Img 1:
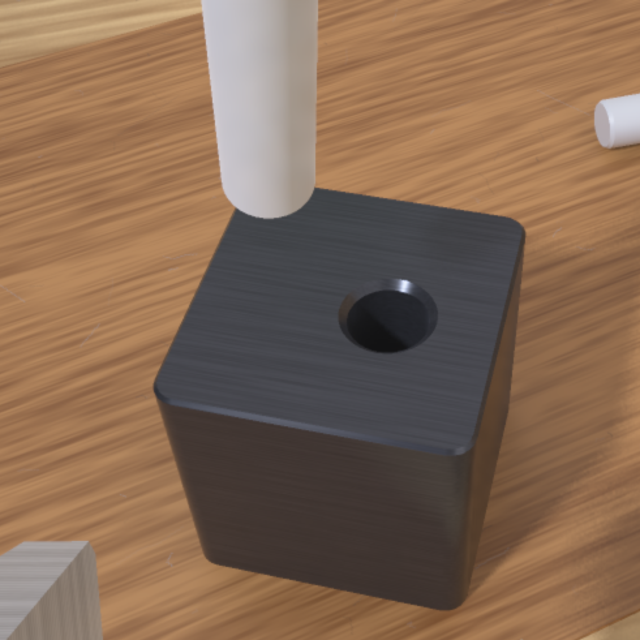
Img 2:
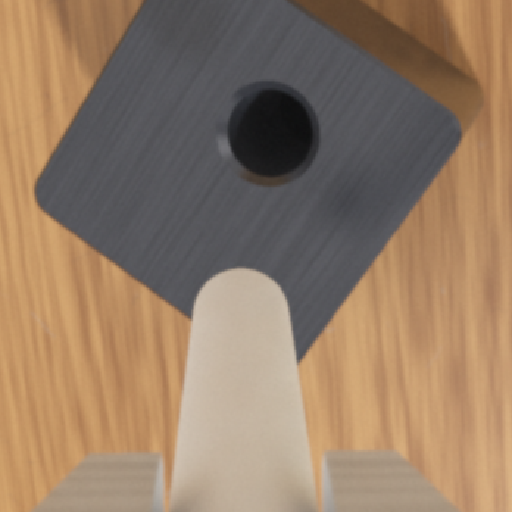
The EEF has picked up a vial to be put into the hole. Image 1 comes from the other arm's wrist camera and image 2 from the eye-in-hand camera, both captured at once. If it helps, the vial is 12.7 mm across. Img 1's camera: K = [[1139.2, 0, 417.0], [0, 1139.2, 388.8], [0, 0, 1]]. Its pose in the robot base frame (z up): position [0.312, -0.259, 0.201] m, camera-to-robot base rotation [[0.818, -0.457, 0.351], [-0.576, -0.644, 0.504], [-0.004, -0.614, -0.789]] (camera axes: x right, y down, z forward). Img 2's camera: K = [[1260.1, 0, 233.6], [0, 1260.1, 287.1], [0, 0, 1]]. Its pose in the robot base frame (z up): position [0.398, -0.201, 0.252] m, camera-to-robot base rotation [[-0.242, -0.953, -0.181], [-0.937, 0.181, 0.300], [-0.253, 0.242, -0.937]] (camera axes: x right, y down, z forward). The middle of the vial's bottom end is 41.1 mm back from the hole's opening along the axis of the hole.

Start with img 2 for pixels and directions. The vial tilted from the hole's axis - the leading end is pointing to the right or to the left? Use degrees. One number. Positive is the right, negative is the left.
-14.5

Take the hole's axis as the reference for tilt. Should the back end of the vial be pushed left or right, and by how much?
Left, 14.5°

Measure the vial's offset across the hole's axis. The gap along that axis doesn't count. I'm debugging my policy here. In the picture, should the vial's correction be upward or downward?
Upward

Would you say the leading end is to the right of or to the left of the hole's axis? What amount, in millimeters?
6.0 mm right

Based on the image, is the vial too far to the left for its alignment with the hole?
No
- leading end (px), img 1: [268, 182]
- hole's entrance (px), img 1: [388, 315]
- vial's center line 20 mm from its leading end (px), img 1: [264, 88]
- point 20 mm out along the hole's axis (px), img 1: [385, 231]
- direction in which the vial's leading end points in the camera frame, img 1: [-0.09, 0.41, 0.91]
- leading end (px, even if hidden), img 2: [241, 312]
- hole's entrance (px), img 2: [267, 134]
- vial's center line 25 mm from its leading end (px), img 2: [241, 370]
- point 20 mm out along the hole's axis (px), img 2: [236, 151]
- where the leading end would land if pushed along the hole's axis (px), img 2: [302, 247]
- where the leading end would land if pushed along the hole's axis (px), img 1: [295, 370]
